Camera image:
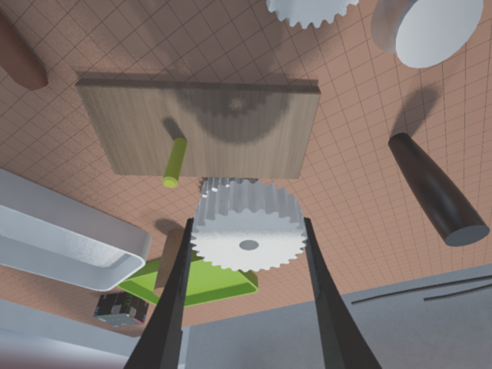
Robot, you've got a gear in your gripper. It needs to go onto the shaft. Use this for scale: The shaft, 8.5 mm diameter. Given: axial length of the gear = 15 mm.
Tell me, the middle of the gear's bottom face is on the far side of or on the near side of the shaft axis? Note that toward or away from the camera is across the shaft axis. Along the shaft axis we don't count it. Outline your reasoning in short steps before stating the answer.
Leading end at (248, 217), shaft at (169, 183)
Gap along the axis ≈ 22.6 mm
Pushed straight on, it lands at (247, 183)
Its miss has a component of 10.4 px to the near side
Scale that way ≈ 1.29 px/mm
Offset = 10.4 / 1.29 = 8.1 mm
Answer: Near side
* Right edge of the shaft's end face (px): (174, 184)
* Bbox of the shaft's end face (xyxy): [163, 180, 174, 187]
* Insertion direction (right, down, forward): [0.00, -0.72, 0.69]
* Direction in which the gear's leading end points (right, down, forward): [0.00, -0.72, 0.69]
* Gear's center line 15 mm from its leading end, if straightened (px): (248, 244)
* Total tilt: 0 degrees
